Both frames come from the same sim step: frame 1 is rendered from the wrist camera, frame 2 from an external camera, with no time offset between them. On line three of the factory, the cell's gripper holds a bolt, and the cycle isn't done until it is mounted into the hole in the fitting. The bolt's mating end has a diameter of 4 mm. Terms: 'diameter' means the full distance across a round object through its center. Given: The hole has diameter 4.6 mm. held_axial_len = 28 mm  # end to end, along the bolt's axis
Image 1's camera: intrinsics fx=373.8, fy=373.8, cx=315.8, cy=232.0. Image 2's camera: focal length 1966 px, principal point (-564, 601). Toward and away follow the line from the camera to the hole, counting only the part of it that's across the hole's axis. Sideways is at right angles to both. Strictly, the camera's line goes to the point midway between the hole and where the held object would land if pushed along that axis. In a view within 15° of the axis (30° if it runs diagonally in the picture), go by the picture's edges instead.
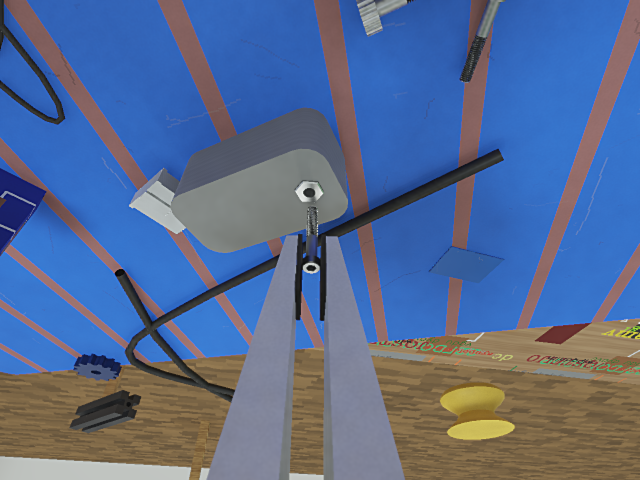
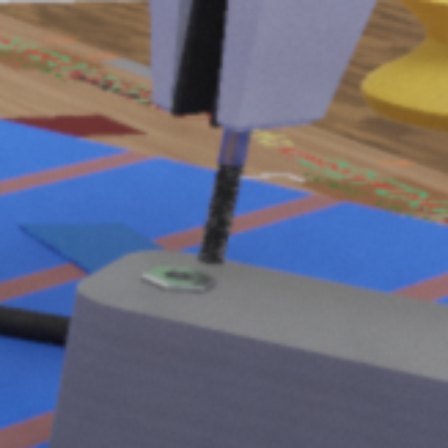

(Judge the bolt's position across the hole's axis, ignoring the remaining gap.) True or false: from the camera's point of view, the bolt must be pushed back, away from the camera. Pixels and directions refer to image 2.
False
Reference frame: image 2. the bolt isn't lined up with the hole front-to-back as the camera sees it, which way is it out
back, away from the camera
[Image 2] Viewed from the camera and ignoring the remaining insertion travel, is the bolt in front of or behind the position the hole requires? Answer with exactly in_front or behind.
behind
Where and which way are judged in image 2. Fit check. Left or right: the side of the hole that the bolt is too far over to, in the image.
Right
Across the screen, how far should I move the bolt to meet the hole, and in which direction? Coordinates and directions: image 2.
3.8 mm to the left
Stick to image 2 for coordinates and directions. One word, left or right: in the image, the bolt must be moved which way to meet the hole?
left
